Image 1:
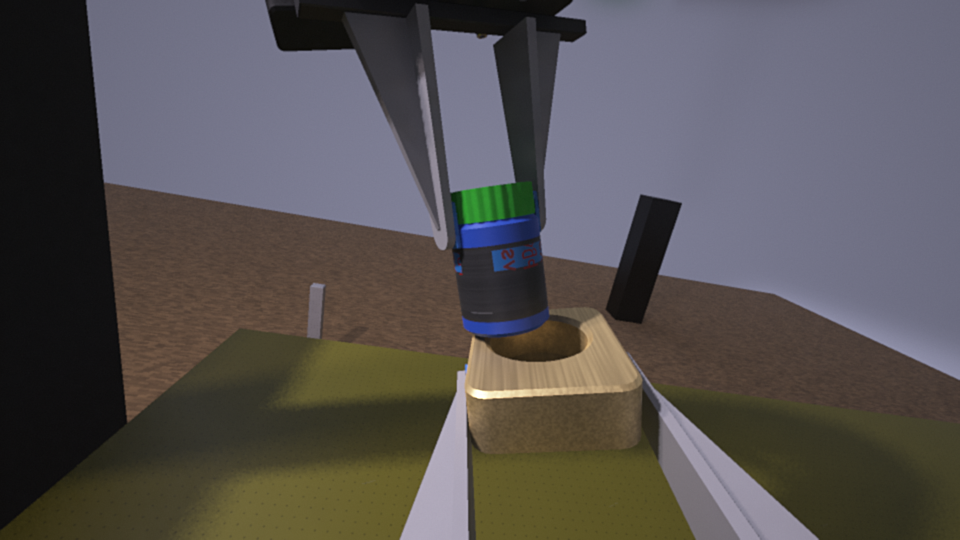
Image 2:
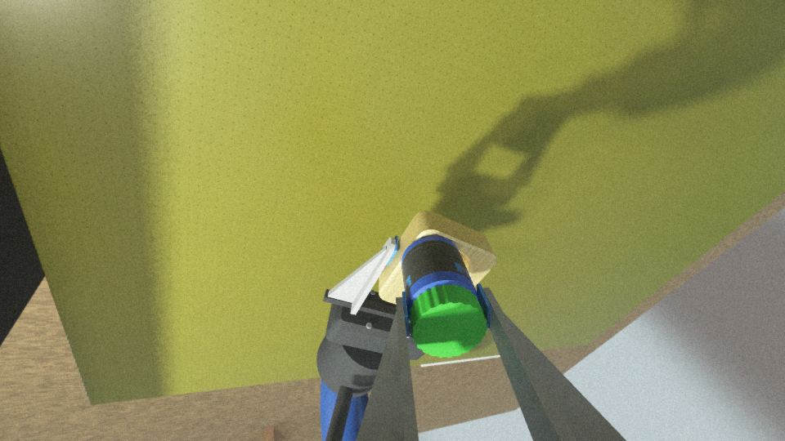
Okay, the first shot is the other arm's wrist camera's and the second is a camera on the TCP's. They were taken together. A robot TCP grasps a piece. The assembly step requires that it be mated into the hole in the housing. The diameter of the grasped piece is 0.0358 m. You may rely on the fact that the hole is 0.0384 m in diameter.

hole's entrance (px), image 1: [537, 335]
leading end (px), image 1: [506, 323]
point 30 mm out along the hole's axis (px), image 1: [533, 262]
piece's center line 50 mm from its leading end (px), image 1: [490, 203]
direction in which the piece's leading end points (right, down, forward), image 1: [0.14, 0.98, 0.17]
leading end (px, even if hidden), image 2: [430, 260]
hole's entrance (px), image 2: [439, 273]
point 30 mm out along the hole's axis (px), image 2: [448, 310]
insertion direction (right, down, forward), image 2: [-0.05, -0.56, 0.83]
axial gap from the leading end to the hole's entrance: 2.0 mm
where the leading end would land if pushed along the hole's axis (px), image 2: [429, 257]
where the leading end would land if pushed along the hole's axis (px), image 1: [507, 327]
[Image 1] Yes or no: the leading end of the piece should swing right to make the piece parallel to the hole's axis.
no
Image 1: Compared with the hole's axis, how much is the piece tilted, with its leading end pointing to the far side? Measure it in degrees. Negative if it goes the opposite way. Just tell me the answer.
-6
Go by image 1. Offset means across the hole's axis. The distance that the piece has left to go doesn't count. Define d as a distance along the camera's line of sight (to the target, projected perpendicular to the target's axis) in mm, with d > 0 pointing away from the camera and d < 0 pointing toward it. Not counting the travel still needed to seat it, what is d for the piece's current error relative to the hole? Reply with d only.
8.3
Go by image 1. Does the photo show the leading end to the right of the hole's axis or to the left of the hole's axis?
left
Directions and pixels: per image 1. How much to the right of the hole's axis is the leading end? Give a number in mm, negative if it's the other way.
-12.1
